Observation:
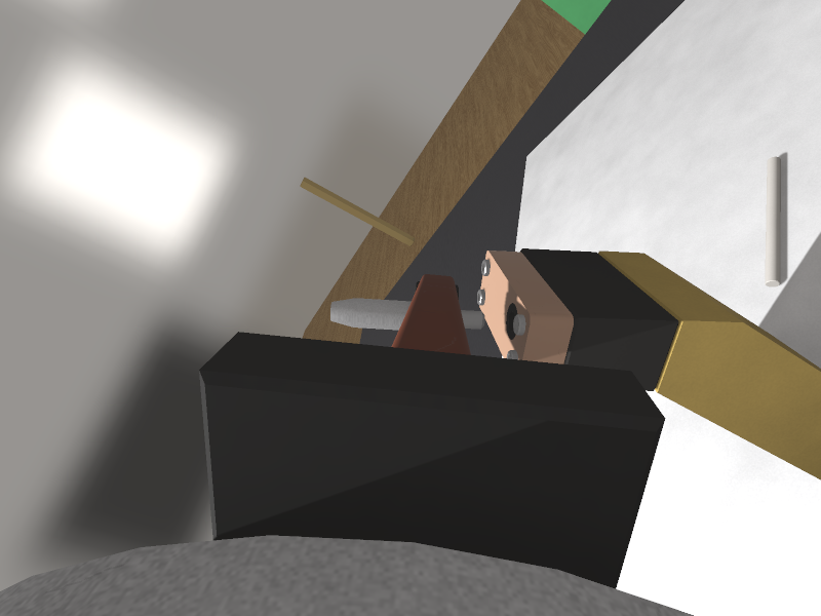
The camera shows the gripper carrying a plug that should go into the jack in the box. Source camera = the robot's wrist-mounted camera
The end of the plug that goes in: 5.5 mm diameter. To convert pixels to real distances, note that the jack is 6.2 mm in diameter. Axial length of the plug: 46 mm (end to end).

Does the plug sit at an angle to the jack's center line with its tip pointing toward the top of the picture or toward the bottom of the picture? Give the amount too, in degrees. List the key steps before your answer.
Tip at (483,320)
30 mm back along its center line: (384,314)
If it were straight, that would be at (385,317)
The difference has a component of 2.8 px toward the top of the picture
At about 3.34 px/mm, that's 2.8 / 3.34 = 0.8 mm
Its back end leans asin(0.8 / 30) = 2° that way, so its tip points toward the bottom of the picture
Answer: Down, 2°
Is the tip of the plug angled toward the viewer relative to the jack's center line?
Yes
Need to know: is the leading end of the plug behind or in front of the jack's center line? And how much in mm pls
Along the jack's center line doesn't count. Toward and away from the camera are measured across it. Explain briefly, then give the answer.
Tip at (483,320), jack at (511,321)
Gap along the axis ≈ 8.8 mm
Pushed straight in, it lands at (511,321)
Its miss has a component of 0.0 px away from the viewer
Scale that way ≈ 1.03 px/mm
Offset = 0.0 / 1.03 = 0.0 mm
Answer: 0.0 mm
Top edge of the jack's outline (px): (512,311)
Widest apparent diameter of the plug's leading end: 13 px
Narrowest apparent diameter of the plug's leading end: 2 px
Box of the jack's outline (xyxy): [508, 311, 515, 331]
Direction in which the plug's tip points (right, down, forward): [1.00, 0.06, 0.03]
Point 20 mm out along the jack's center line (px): (447,319)
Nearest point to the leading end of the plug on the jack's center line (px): (483,320)
